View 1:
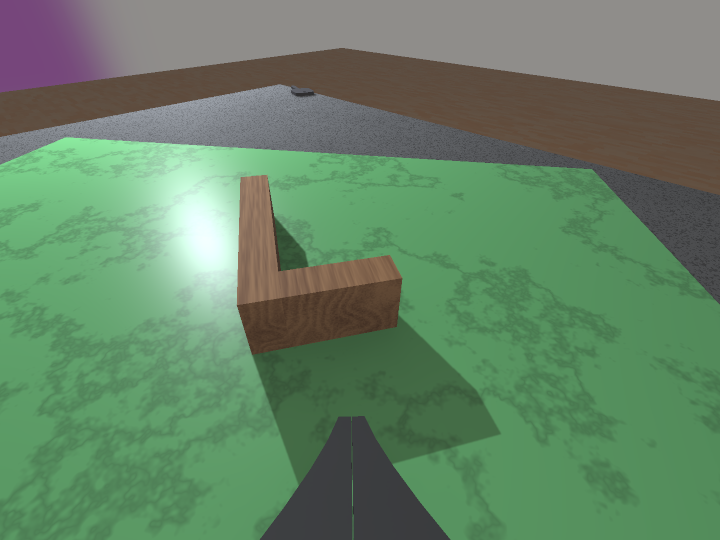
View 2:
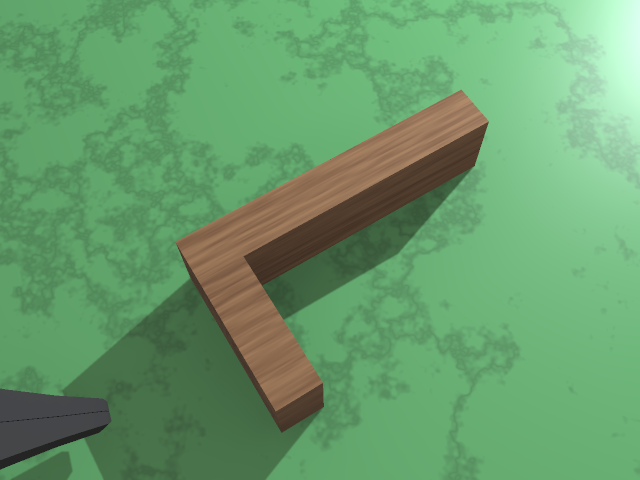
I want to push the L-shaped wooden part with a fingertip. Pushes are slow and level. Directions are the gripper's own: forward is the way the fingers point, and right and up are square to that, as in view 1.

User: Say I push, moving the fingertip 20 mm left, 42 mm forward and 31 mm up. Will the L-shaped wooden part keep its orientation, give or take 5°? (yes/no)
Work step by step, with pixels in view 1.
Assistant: The push goes from [351, 425] to [301, 305].
In view 1, it goes mostly up.
The center of mass is at [281, 261]. Projected to the push's height, it's at [283, 267].
The push's line passes through the center of mass.
Pushing up, through the center of mass, slides it with almost no turn.
Answer: yes
